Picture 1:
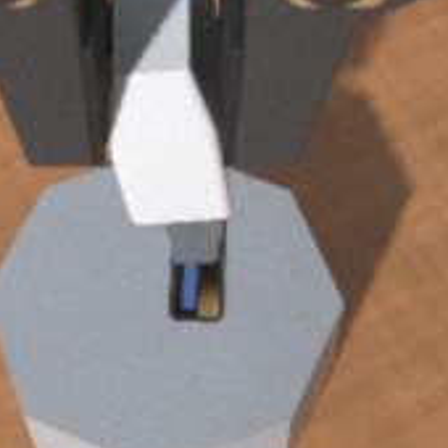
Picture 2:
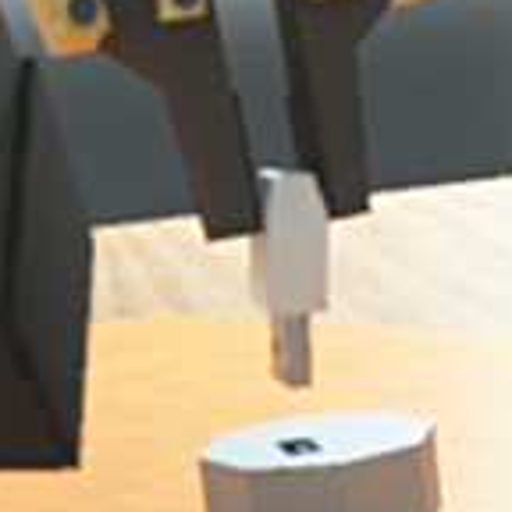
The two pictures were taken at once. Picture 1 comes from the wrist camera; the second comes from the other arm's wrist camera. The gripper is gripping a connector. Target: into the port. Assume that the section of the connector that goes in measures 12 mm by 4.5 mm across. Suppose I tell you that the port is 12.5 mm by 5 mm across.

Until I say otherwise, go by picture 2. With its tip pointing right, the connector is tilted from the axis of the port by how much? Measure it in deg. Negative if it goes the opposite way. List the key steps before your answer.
Tip at [291, 382]
30 mm back along its center line: [286, 192]
If it were straight, that would be at [268, 194]
The difference has a component of 18.2 px right
At about 6.37 px/mm, that's 18.2 / 6.37 = 2.9 mm
Its top leans asin(2.9 / 30) = 6° that way, so its tip points left
Answer: -6
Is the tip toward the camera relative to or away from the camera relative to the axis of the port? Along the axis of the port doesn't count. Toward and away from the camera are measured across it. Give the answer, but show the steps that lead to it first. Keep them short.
Picture 2: tip at [291, 382], port at [298, 446]
Picture 1: tip at [195, 214], port at [197, 267]
Let g be the gap along the axis, d the offset away from picture 2's camera, and s the offset to the right in picture 2
s ≈ 0.1 mm
In picture 2 it looks 10.3 mm out along the axis: 0.98 g + 0.21 d = 10.3
In picture 1 it looks 5.7 mm out along the axis: 0.47 g - 0.86 d + 0.19 s = 5.7
Solving: g = 10.7 mm, d = -0.8 mm
Answer: Toward
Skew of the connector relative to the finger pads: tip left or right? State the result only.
Left
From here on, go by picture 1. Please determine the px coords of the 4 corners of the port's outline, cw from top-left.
[177, 218], [221, 219], [218, 317], [173, 316]
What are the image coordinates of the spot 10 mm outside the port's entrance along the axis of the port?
[196, 223]
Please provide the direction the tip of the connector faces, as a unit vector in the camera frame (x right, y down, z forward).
[0.14, 0.44, 0.89]
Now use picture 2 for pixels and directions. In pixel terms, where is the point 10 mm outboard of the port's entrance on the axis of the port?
[291, 386]
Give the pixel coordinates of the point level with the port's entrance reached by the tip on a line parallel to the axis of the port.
[299, 447]
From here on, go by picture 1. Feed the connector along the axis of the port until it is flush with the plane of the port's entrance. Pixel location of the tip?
[197, 261]
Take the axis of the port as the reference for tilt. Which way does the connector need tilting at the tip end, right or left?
Left
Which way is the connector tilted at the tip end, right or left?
Right
